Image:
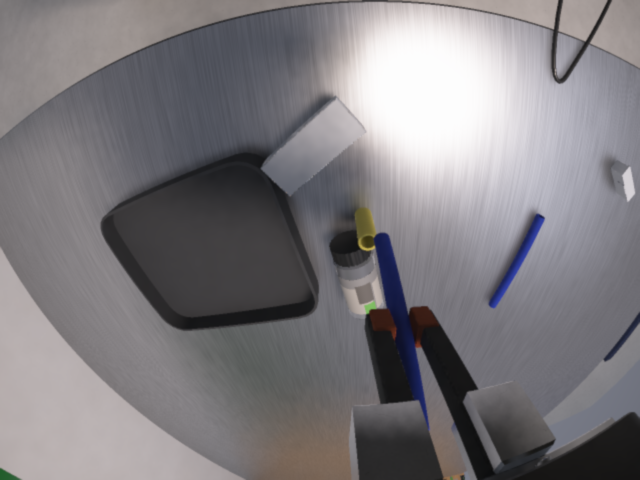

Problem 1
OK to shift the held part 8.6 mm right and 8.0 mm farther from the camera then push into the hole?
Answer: No. That move goes the wrong way. Tilt the held part's tail end 8° closer to the camera, pivoting on its tip. Move the held part 8.6 mm left and 8.0 mm farther from the camera. Then push it straight in.
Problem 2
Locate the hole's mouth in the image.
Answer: [368, 242]
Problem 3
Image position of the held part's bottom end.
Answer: [381, 238]
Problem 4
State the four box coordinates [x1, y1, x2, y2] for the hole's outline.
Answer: [360, 235, 375, 248]
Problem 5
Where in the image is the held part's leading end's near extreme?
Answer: [380, 232]
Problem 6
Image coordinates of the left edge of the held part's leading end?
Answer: [373, 240]
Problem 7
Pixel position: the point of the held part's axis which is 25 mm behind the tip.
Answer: [388, 269]
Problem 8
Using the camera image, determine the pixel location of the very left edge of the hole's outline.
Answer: [360, 243]
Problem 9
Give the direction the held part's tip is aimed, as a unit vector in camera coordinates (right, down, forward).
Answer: [0.01, -0.66, 0.75]
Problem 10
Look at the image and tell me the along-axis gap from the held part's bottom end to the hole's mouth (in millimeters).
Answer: 10.8
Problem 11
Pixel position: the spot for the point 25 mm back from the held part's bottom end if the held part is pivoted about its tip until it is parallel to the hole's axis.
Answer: [388, 264]
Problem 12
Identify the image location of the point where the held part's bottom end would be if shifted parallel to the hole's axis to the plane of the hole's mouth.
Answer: [379, 229]
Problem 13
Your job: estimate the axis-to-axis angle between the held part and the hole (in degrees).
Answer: 8
